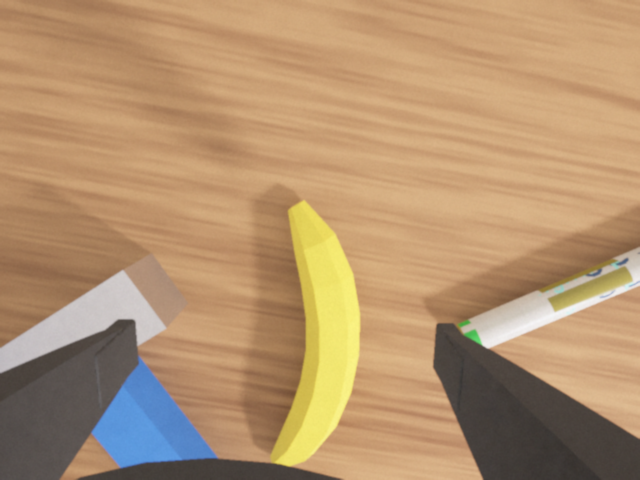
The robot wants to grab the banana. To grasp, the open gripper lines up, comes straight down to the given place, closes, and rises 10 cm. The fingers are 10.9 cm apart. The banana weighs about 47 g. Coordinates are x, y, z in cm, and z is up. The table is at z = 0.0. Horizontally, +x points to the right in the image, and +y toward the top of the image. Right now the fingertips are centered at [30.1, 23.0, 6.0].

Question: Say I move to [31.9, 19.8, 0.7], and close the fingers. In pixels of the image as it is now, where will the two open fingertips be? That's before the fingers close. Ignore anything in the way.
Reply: [224, 353] and [437, 355]

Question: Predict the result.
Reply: It's held firmly, and lifts cleanly.
